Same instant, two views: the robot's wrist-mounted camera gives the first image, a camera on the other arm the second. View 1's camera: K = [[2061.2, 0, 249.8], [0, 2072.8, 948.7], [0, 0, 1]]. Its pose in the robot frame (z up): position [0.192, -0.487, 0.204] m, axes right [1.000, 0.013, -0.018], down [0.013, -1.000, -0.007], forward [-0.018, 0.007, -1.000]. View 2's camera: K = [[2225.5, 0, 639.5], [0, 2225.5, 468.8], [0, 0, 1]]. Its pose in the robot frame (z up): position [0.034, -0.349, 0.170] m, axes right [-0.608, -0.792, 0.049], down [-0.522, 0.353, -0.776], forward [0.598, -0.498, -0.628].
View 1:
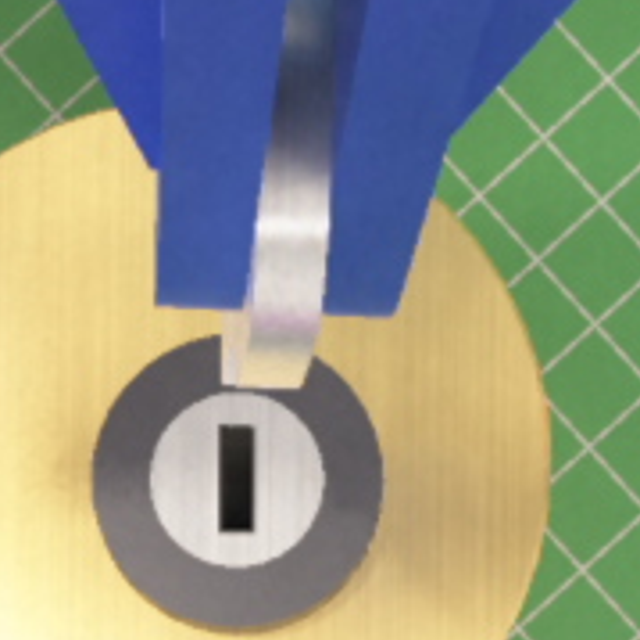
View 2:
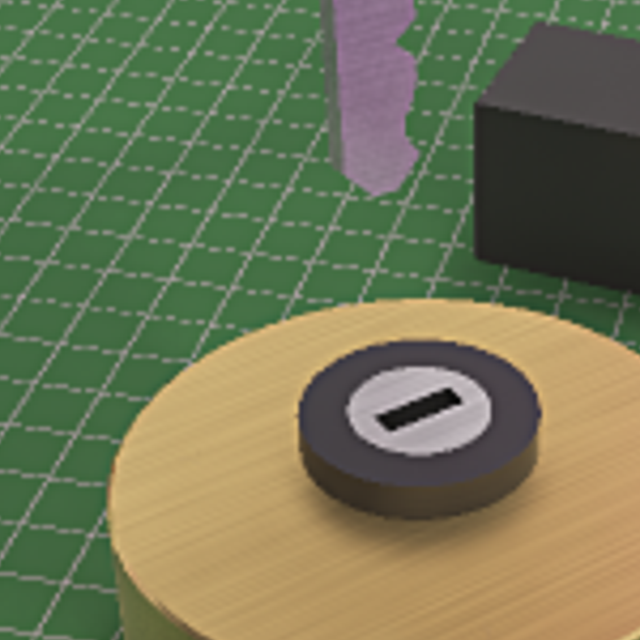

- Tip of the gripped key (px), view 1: [239, 338]
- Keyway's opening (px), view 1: [236, 479]
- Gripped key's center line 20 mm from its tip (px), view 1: [262, 251]
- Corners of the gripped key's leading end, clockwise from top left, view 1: [221, 319], [258, 321], [257, 358], [220, 356]
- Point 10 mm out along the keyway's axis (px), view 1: [233, 450]
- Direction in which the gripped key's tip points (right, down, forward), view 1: [-0.07, -0.02, 1.00]
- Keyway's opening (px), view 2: [419, 409]
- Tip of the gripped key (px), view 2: [378, 188]
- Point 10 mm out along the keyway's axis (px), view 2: [418, 329]
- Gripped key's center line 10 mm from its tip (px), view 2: [373, 89]
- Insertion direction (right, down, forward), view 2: [-0.05, 0.78, 0.63]
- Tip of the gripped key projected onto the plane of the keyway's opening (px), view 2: [385, 417]
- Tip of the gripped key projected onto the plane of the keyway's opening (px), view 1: [246, 436]
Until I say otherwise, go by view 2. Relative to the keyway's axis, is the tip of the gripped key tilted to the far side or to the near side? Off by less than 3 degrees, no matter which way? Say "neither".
Near side
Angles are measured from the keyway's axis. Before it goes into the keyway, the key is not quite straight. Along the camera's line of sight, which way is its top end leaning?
Away from the camera
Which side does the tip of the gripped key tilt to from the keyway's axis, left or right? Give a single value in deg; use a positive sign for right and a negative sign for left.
1
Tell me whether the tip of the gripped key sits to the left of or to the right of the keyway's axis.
Left
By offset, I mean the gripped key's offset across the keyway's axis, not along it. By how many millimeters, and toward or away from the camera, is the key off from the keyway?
1.2 mm toward the camera.
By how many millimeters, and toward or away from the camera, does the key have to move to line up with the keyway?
1.2 mm away from the camera.
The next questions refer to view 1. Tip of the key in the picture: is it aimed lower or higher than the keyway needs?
higher
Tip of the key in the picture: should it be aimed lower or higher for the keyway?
lower
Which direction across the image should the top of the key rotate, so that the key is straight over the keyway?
Left
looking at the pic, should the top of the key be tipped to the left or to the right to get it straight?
left
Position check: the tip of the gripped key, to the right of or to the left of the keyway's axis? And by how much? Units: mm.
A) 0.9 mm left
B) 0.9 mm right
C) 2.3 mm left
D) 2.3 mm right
B
